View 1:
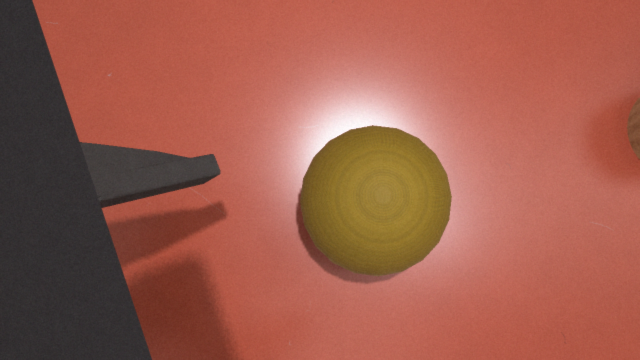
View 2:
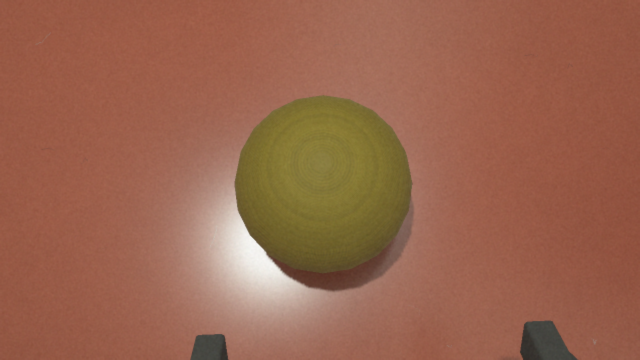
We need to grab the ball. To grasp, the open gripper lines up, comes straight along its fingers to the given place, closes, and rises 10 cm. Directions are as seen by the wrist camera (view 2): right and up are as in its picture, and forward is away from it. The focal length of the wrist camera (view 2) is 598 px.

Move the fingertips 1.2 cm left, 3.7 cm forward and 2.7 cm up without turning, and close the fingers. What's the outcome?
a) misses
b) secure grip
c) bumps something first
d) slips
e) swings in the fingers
d
